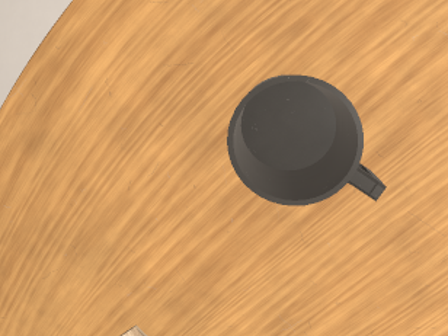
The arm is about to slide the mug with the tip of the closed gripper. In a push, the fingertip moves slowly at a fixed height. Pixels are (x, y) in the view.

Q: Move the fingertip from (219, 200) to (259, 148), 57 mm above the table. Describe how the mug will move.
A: It slides, and turns clockwise by about 20° (seen from above).
